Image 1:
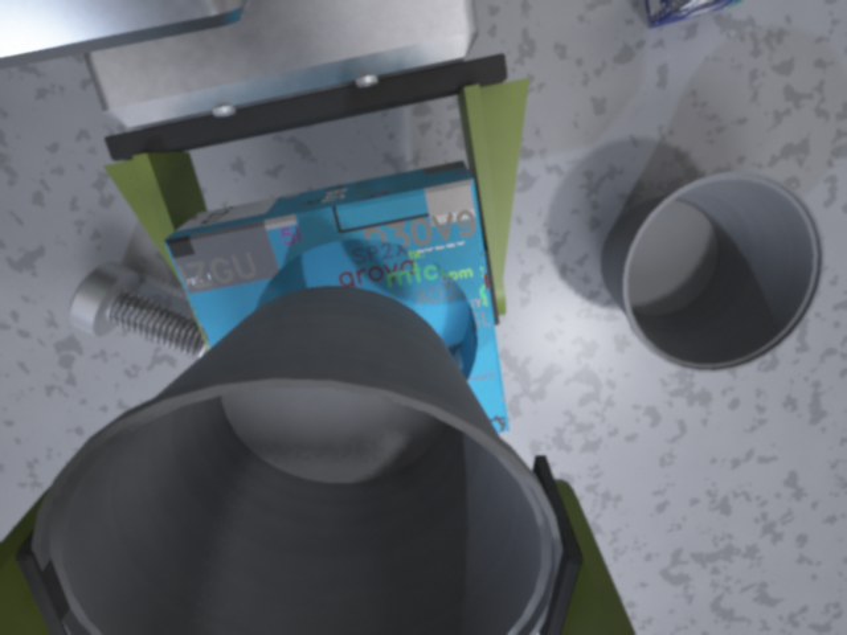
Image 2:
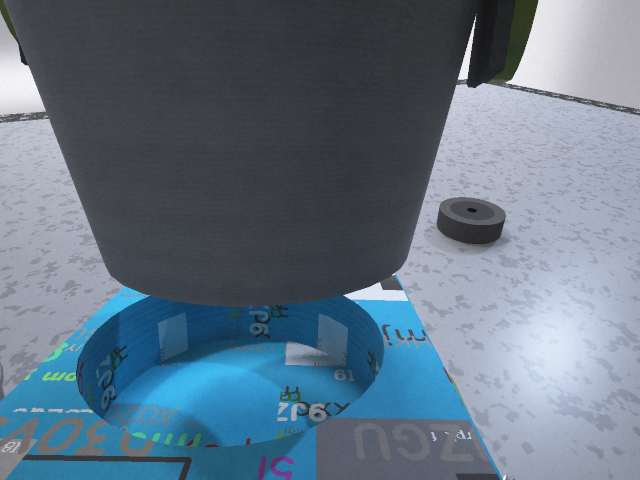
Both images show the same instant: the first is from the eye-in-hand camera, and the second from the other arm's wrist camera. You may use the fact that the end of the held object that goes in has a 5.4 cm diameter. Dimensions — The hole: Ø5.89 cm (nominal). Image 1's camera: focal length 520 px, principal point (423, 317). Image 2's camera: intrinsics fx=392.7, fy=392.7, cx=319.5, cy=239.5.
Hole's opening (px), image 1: (365, 346)
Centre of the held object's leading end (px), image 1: (339, 394)
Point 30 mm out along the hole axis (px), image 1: (356, 418)
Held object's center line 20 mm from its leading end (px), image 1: (330, 454)
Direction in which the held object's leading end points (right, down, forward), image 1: [-0.06, -0.45, 0.89]
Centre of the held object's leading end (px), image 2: (264, 241)
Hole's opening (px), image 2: (241, 332)
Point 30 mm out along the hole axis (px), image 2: (237, 189)
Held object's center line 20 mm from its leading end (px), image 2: (261, 133)
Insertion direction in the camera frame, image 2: [-0.04, 0.95, 0.31]
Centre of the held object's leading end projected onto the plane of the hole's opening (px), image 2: (264, 333)
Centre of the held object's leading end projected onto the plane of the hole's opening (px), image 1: (347, 349)

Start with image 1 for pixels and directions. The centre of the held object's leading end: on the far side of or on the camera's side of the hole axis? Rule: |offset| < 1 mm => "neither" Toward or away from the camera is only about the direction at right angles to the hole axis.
Far side

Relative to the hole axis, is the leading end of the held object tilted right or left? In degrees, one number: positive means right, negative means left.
-1

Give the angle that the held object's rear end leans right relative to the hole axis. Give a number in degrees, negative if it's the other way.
1

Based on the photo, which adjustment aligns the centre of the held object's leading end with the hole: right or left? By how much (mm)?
4.5 mm right

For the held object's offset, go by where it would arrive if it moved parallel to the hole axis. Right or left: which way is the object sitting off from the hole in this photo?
left

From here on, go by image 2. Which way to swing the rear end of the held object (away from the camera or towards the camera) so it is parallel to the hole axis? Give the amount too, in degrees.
0 degrees
